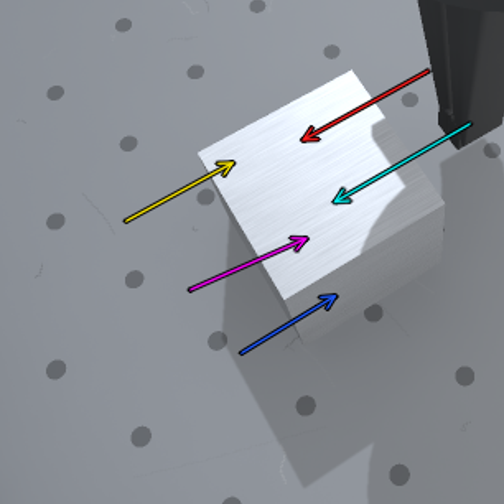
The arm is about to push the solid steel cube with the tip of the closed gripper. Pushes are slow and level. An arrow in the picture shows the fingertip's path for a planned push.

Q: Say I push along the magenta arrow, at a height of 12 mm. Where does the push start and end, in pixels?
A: From (190, 289) to (305, 238)

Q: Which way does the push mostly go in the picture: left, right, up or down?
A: right

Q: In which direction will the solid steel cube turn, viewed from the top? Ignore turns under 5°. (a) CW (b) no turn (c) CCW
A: b
